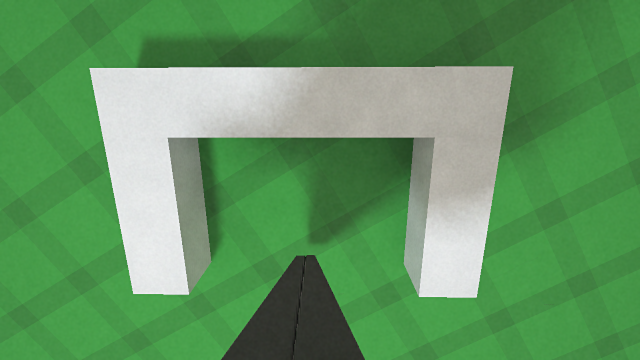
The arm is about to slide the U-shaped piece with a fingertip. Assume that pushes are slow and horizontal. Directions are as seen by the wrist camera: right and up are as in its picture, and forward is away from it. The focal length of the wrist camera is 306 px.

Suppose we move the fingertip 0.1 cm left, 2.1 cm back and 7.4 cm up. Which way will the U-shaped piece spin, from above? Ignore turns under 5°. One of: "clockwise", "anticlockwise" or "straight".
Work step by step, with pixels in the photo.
The push goes from (306, 263) to (300, 54).
In the photo, it goes mostly up.
The center of mass is at (303, 156).
The push's line passes through the center of mass.
Pushing up, through the center of mass, slides it with almost no turn.
Answer: straight
